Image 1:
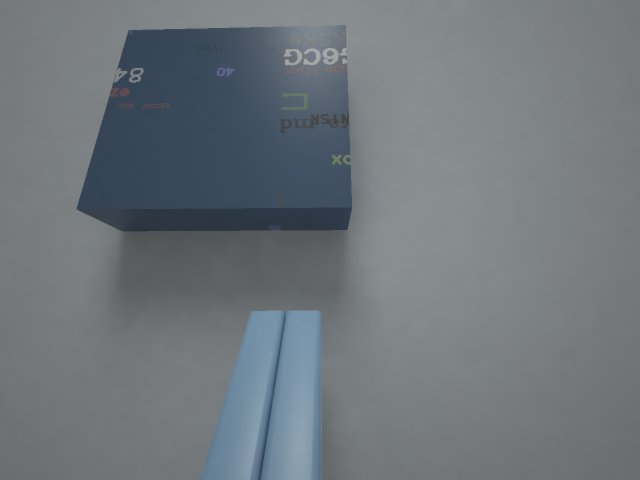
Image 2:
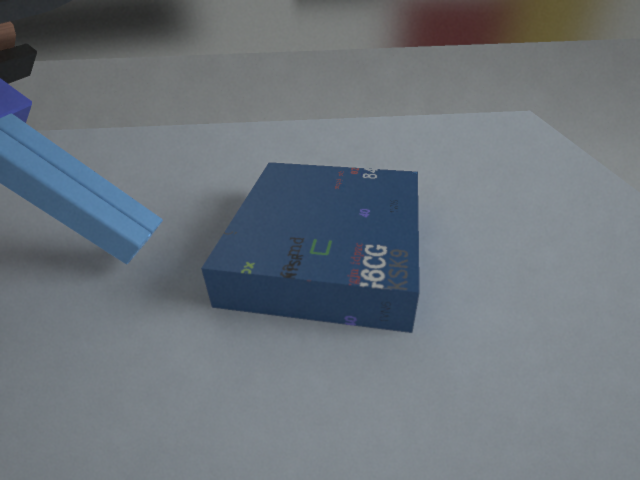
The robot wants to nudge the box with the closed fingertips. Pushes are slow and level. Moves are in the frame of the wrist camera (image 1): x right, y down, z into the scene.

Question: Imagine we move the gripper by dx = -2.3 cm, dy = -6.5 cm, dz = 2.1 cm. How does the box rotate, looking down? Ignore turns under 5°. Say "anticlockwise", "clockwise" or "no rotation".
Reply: no rotation

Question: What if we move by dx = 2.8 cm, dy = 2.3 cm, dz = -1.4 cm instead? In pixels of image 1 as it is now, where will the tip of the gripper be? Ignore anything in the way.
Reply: (389, 435)

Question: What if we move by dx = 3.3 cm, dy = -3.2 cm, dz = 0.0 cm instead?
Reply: (394, 223)
